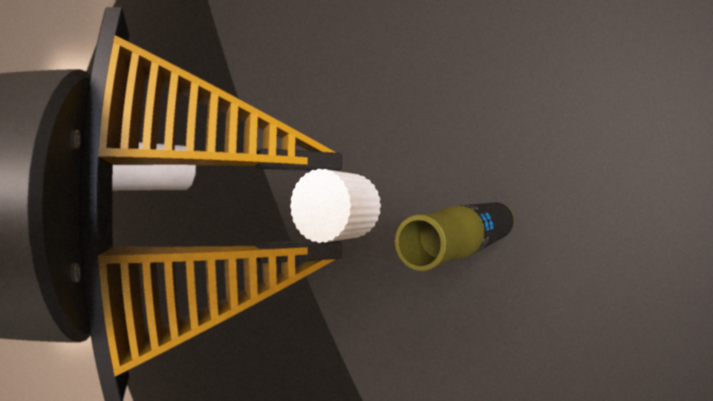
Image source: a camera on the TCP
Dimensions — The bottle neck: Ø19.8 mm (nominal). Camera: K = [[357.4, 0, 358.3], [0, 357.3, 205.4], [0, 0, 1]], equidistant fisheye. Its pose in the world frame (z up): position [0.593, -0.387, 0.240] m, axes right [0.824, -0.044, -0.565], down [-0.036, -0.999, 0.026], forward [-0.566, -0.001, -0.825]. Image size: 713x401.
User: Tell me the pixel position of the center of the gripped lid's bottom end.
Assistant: (351,205)

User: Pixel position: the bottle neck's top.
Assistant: (419,243)

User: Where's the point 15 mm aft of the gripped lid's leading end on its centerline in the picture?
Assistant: (329,205)

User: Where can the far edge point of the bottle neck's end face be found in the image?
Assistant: (394,245)

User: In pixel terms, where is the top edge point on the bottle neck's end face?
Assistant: (415,215)

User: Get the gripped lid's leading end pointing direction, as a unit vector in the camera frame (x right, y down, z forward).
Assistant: [0.49, 0.00, 0.87]

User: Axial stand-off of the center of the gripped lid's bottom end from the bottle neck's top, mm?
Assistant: 2 mm

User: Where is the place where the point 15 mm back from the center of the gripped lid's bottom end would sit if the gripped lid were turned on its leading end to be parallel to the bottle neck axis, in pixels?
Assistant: (326,207)

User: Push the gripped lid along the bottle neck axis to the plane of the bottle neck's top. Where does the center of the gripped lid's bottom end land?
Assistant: (355,205)

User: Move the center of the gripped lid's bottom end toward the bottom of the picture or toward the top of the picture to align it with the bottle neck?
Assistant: down

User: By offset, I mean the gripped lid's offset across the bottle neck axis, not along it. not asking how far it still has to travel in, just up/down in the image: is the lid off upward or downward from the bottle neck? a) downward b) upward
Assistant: b

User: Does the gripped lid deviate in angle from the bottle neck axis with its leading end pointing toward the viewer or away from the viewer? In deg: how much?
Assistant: 5 degrees away

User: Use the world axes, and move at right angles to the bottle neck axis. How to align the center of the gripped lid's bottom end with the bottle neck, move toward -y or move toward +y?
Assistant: -y

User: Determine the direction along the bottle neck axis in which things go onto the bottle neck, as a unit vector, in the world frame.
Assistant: [0.00, 0.00, -1.00]

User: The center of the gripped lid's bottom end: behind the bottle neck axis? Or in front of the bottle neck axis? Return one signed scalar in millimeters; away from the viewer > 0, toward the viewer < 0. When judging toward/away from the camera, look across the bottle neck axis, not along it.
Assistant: 25

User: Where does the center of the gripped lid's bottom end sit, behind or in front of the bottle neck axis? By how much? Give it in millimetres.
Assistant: 25 mm behind

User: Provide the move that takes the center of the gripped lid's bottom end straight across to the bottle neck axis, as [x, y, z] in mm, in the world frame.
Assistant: [26.1, -14.0, 0.0]
